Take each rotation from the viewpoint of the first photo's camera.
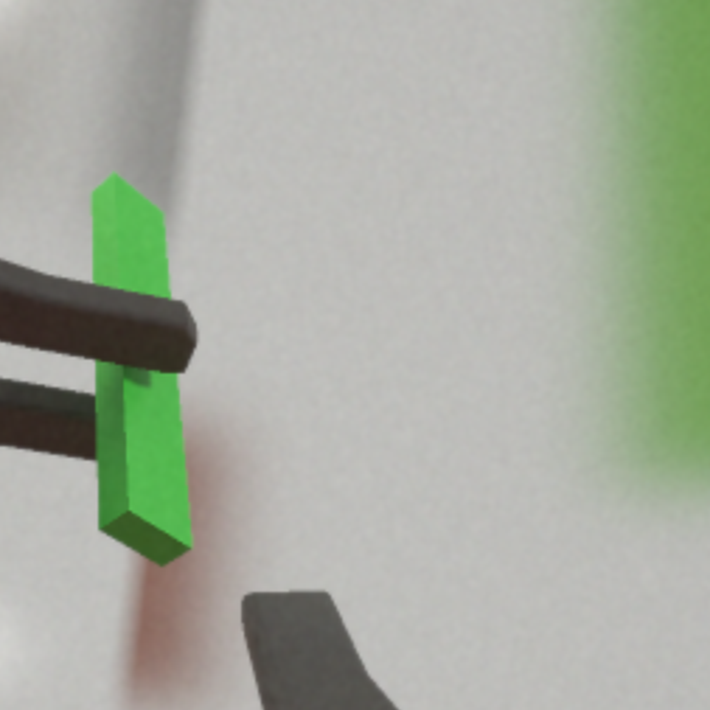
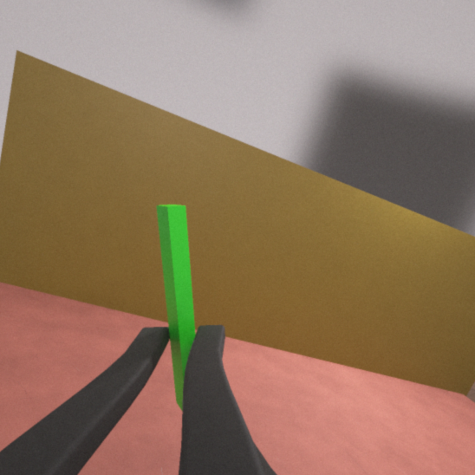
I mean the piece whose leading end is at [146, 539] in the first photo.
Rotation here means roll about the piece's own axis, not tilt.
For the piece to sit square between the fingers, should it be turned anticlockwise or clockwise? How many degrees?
29 degrees anticlockwise
